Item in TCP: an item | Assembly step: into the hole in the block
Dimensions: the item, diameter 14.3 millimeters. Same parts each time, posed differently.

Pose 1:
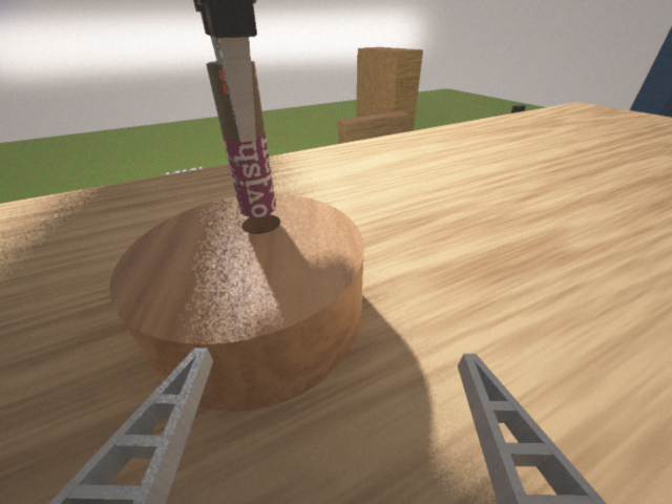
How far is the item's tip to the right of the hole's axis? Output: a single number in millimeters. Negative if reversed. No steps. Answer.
0.0
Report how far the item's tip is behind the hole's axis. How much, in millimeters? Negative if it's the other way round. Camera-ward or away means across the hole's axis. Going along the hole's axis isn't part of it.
0.0
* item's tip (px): (258,209)
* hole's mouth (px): (261,223)

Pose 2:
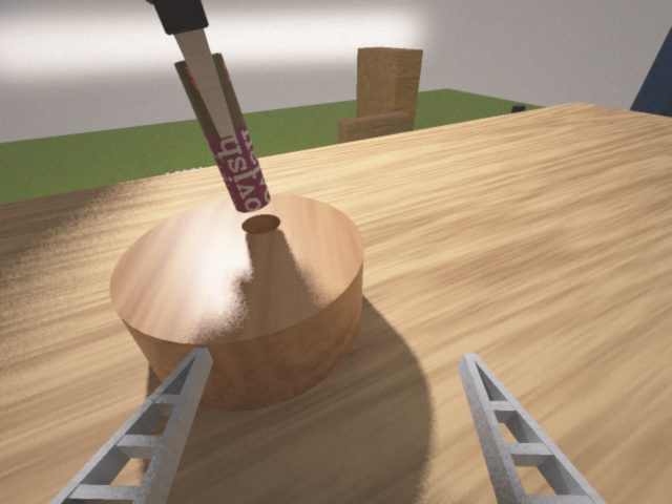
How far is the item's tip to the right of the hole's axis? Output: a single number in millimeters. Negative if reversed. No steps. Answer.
-1.4
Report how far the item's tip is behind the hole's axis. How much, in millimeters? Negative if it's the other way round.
0.9
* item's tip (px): (253,204)
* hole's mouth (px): (261,223)

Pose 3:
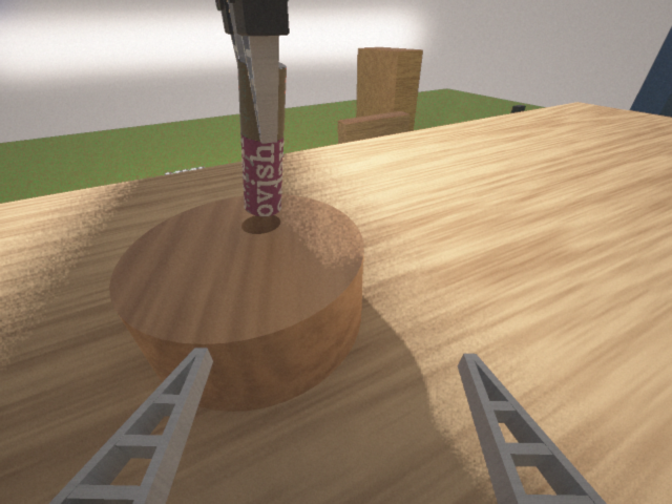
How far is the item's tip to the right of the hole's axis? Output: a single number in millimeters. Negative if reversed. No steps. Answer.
1.8
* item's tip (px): (262,207)
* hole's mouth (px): (261,223)
